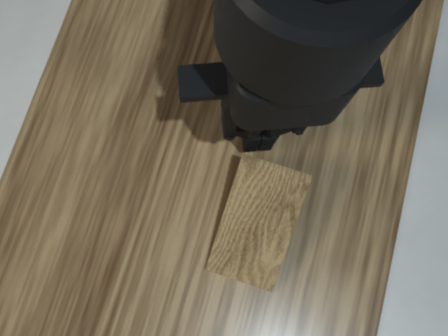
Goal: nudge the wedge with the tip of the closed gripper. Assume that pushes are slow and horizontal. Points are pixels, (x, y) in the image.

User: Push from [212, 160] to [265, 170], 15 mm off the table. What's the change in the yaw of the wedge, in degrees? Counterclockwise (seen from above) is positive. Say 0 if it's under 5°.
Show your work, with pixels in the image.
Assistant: In the image, it goes mostly right.
The center of mass is at [261, 210].
The push's line passes above the center of mass.
Pushing right, above the center of mass, turns it clockwise.
Answer: -31
